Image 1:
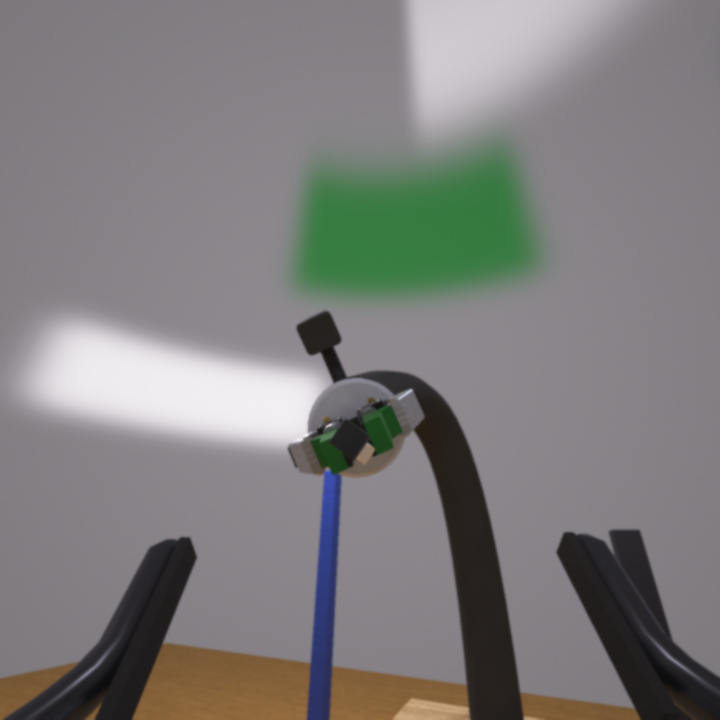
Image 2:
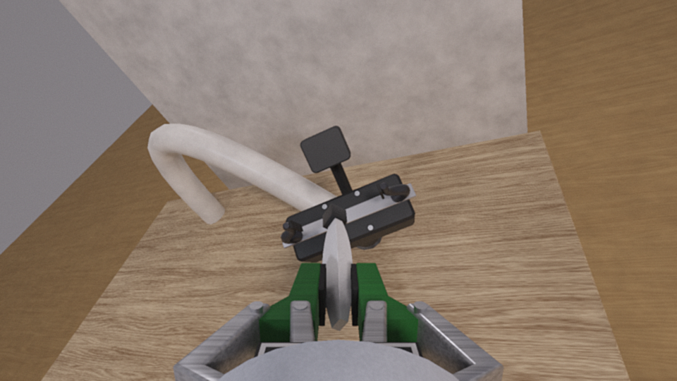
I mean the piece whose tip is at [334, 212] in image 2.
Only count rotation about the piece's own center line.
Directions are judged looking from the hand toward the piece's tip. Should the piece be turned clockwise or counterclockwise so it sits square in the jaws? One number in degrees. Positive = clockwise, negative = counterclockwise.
-32
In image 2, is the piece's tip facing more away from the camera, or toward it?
away
